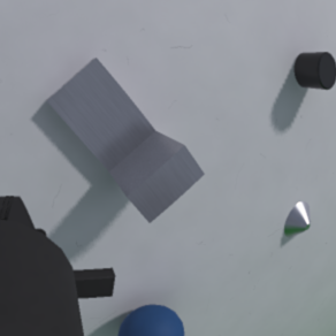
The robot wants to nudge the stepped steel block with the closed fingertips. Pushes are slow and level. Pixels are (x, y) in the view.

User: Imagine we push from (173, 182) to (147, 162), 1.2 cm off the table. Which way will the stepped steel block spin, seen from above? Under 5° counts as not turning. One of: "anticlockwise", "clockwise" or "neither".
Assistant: neither
